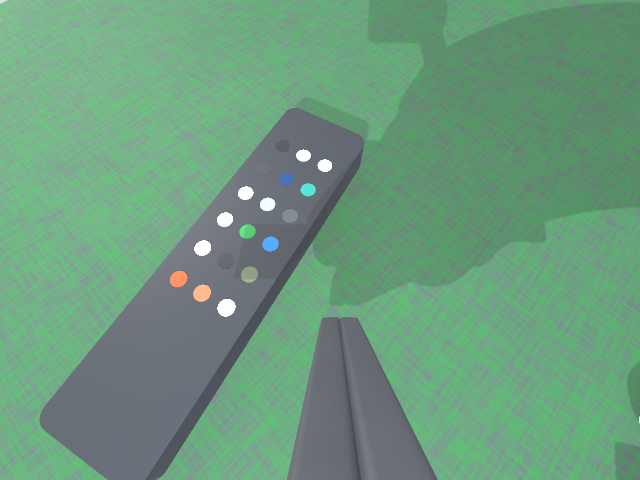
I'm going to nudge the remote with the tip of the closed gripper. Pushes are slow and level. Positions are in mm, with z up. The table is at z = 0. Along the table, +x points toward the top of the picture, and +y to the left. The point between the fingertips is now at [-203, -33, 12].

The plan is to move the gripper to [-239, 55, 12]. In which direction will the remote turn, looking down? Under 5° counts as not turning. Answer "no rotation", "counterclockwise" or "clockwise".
clockwise

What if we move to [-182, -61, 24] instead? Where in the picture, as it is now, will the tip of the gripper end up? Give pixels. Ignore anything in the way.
[410, 265]

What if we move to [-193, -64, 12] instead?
[412, 300]

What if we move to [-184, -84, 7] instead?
[452, 283]
